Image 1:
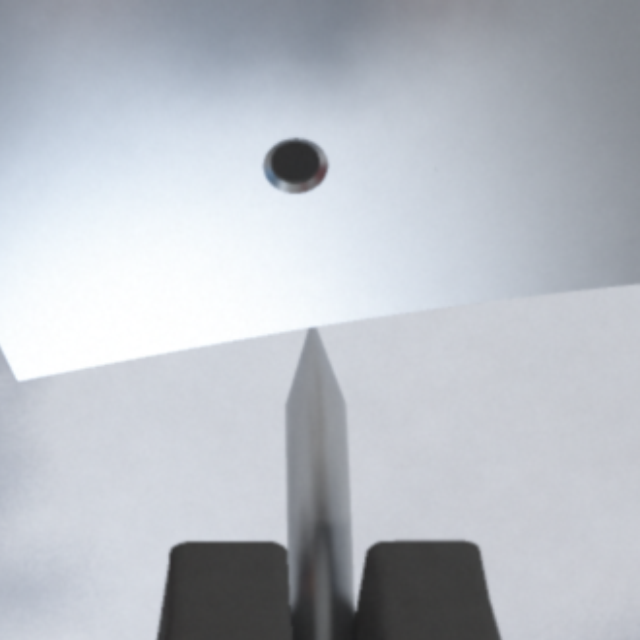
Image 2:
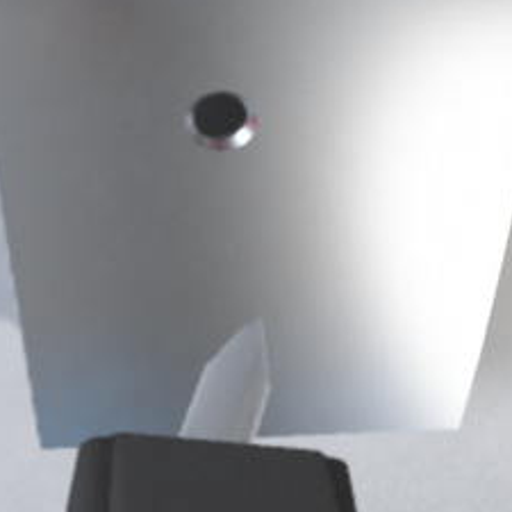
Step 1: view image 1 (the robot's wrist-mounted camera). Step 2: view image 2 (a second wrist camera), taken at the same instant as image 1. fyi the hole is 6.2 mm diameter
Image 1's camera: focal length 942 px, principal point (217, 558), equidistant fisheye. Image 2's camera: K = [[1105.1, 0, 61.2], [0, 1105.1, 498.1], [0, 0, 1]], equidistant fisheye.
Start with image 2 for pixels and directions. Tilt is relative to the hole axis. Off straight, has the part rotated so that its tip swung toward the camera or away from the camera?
Away from the camera
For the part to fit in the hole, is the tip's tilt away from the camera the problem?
Yes
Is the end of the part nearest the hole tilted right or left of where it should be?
right
